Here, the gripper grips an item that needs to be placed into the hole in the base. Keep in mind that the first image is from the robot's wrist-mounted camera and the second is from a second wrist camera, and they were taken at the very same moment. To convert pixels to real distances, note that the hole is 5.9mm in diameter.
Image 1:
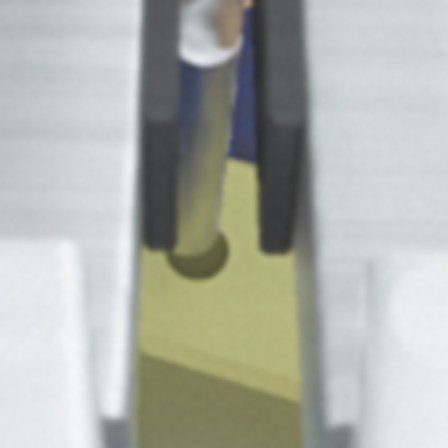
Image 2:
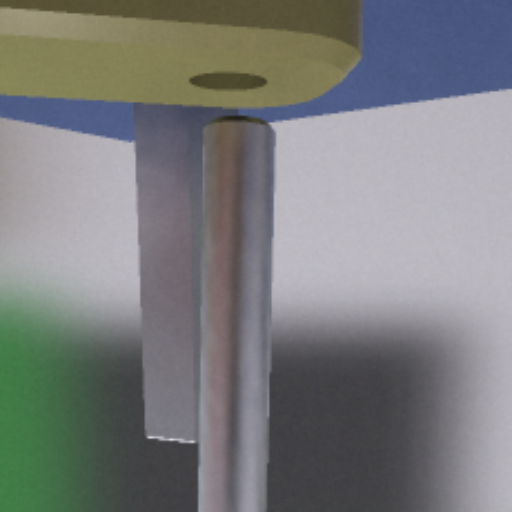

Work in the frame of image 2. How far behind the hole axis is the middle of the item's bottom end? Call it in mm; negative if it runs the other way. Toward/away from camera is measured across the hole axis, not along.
+0.4

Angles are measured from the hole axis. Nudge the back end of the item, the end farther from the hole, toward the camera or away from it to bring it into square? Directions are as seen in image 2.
Away from it

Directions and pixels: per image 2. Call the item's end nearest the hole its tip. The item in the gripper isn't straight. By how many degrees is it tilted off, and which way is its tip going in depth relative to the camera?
5.1°, tip away from the camera

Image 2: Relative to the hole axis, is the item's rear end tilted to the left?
Yes

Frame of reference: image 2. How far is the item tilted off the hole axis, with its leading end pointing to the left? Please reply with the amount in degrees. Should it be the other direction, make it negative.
-1.9

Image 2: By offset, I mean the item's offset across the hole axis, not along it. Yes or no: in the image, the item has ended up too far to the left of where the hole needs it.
No

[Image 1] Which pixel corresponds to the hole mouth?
[196, 249]

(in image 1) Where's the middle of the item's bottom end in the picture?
[188, 227]

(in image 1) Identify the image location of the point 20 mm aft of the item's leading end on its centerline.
[197, 117]

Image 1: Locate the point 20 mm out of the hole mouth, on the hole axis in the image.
[200, 122]

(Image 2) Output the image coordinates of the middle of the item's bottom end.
[239, 124]

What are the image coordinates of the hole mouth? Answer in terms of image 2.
[228, 81]

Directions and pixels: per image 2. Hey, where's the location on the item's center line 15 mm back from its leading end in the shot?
[236, 323]

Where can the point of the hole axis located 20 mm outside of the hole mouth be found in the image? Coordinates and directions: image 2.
[232, 350]

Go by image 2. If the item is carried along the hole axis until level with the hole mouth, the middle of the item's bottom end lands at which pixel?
[239, 83]

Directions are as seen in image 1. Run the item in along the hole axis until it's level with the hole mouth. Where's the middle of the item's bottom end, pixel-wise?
[188, 244]
